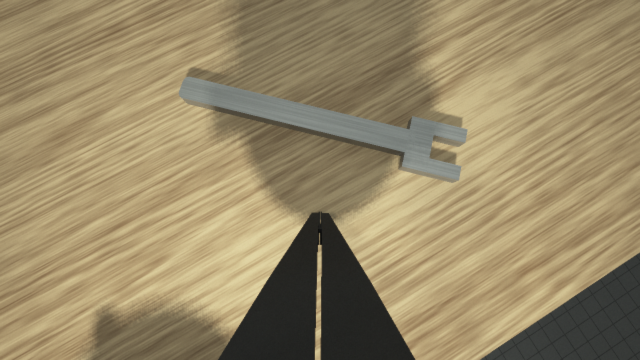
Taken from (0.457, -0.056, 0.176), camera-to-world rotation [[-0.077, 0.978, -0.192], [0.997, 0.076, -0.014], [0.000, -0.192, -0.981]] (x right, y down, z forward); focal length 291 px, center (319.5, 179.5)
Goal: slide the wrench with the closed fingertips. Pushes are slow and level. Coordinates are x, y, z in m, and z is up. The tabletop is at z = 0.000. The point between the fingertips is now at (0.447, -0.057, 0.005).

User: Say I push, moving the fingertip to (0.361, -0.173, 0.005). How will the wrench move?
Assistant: It slides along with almost no turn.
